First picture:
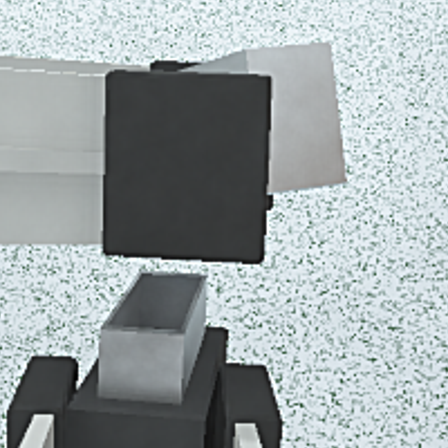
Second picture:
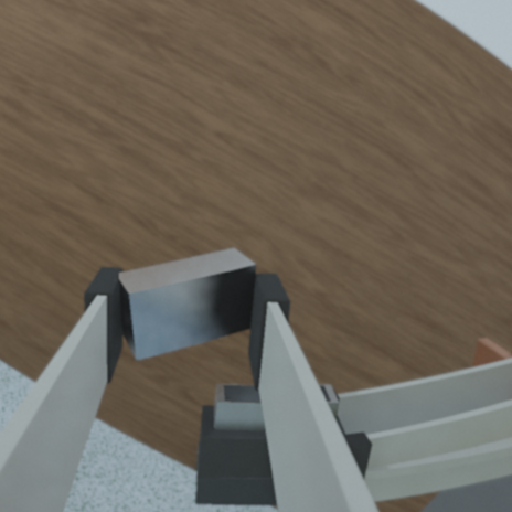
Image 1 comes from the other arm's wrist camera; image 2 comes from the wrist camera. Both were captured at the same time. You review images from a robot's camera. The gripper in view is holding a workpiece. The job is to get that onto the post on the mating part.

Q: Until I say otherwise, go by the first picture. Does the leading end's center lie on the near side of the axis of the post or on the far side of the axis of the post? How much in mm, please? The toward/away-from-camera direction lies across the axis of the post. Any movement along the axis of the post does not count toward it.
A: far side, 25.0 mm
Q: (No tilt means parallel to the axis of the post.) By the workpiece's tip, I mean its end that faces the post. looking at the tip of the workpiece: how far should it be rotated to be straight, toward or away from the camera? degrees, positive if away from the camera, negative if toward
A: +6°
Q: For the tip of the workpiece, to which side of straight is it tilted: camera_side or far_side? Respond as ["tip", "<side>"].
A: ["tip", "camera_side"]
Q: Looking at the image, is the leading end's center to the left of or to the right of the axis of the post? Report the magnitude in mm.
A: right, 14.7 mm
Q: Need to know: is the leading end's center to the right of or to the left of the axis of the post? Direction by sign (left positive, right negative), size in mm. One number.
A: -14.7
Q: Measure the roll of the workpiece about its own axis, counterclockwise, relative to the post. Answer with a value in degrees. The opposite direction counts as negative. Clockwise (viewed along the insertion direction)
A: 23
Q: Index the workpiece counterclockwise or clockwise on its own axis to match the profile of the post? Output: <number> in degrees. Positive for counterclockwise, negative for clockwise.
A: -23
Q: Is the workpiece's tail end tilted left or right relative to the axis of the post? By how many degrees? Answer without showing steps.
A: left, 9 degrees
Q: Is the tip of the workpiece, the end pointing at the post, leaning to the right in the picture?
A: Yes
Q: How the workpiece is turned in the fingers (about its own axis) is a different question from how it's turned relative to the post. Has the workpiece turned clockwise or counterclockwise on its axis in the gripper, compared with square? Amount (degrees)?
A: counterclockwise, 24 degrees
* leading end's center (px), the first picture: (260,188)
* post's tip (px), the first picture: (159,299)
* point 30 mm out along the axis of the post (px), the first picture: (166,88)
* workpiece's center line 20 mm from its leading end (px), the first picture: (246,66)
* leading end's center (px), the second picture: (189,333)
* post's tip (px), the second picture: (276,393)
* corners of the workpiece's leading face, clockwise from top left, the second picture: (123,337), (235,308), (255,328), (136,360)
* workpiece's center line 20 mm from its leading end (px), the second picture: (186,273)
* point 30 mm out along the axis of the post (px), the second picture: (287,295)
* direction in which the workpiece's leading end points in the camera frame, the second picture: [0.09, 0.95, 0.29]
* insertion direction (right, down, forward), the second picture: [-0.02, 0.99, 0.14]
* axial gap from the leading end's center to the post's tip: 12.8 mm
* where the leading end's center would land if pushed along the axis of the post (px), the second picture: (187,371)
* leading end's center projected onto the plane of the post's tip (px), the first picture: (256,265)
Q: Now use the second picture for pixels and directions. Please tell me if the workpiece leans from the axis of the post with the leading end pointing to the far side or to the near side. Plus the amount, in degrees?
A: far side, 10 degrees
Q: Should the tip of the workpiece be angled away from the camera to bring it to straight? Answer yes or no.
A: no
